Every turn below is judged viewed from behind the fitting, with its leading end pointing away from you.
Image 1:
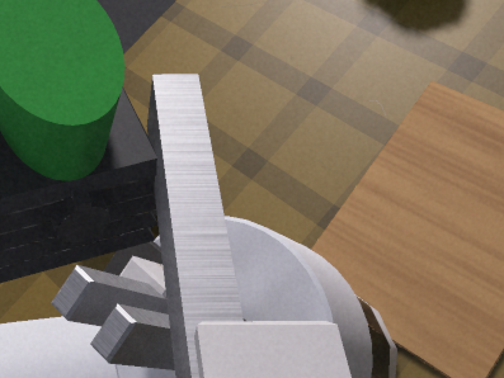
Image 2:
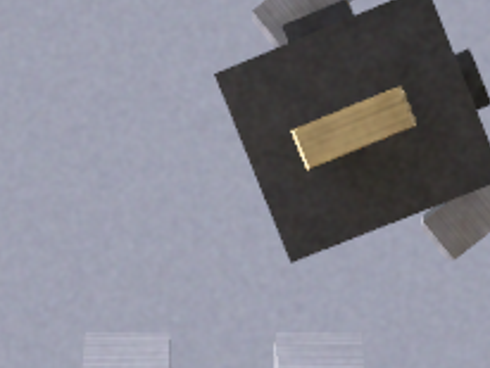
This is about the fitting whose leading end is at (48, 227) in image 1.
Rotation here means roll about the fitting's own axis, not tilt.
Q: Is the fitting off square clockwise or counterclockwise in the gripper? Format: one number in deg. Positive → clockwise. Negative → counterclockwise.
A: -16.9
